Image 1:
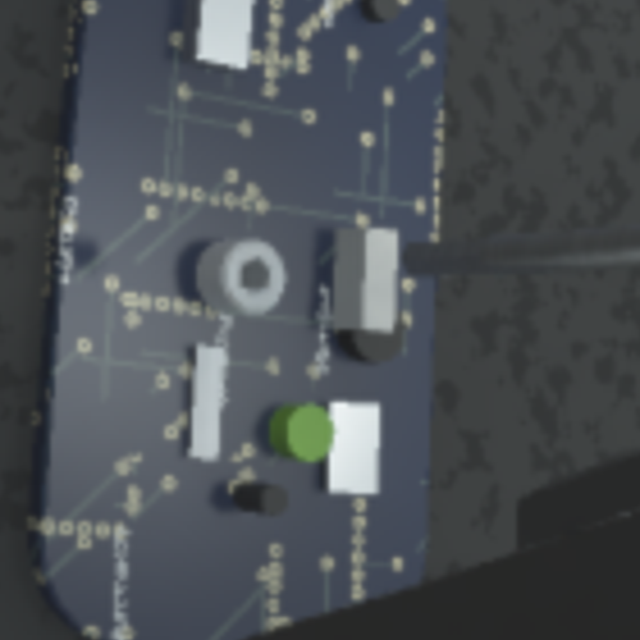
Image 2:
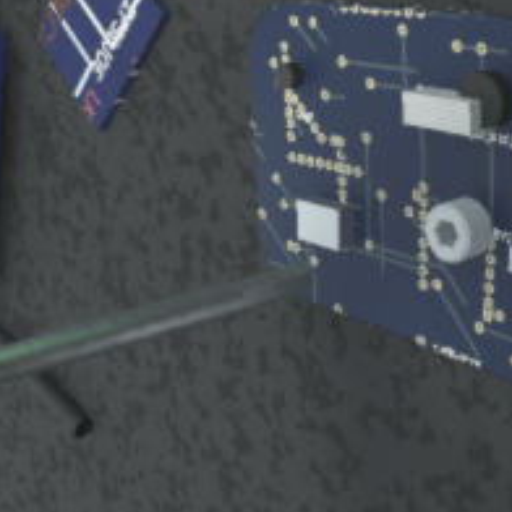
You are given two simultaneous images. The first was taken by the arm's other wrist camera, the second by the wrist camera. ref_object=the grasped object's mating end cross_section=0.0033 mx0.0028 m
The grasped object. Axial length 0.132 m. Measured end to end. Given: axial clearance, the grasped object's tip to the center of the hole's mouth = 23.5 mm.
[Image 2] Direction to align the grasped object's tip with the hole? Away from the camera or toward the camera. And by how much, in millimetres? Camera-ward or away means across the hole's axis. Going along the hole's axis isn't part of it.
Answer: 0.9 mm toward
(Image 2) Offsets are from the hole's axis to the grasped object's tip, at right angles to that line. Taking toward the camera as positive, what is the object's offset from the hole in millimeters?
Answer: -0.9 mm
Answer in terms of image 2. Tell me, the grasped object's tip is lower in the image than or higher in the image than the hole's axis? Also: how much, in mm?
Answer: 0.5 mm higher
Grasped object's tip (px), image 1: [414, 259]
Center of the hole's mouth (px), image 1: [256, 276]
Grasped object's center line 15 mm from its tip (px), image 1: [539, 253]
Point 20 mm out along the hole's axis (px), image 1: [387, 272]
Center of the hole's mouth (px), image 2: [445, 234]
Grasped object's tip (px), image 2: [303, 277]
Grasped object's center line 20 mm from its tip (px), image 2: [155, 320]
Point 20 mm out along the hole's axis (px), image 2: [332, 272]
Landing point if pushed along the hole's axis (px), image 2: [439, 232]
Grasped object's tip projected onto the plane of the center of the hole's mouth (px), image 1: [257, 266]
